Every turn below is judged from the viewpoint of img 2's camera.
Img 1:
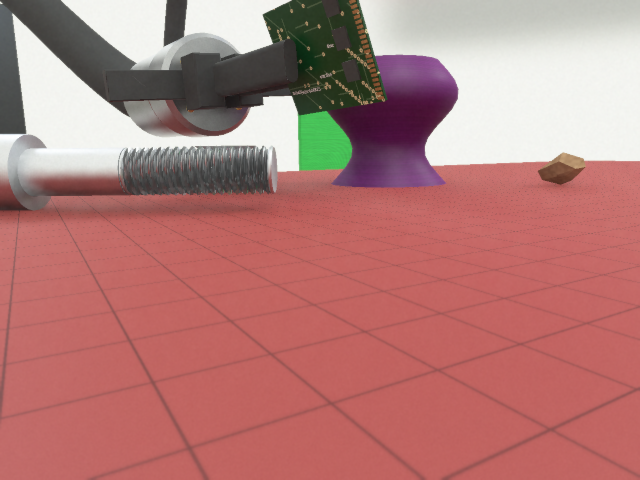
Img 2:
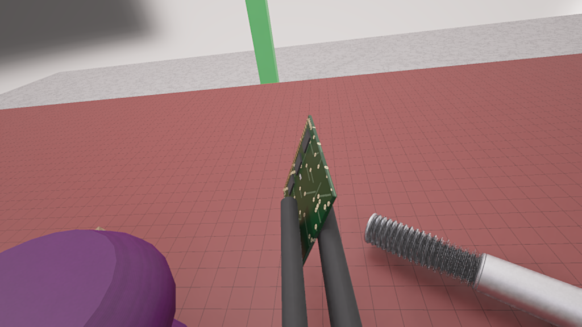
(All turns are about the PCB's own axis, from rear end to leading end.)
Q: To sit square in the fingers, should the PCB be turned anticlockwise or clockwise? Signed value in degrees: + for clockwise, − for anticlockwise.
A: -18.1

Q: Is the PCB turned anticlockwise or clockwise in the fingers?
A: clockwise
